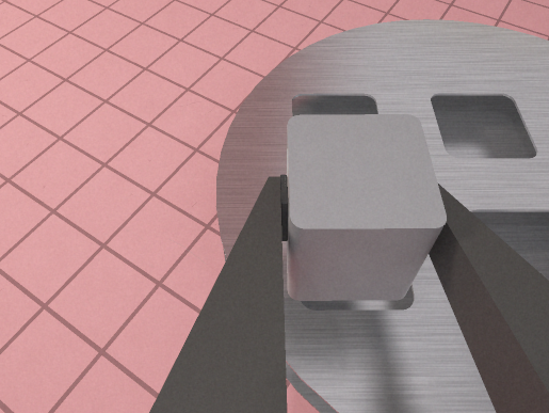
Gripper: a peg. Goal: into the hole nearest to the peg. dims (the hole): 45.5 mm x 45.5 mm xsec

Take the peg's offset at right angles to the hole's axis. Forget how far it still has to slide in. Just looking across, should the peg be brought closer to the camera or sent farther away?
farther away
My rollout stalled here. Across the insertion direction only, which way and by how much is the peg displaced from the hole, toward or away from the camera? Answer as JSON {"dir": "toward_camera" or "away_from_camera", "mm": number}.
{"dir": "toward_camera", "mm": 9.5}
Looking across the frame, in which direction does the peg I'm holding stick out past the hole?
To the left.
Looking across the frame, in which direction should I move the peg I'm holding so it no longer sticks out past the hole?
To the right.
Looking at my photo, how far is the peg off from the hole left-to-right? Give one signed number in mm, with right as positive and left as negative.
-4.7 mm
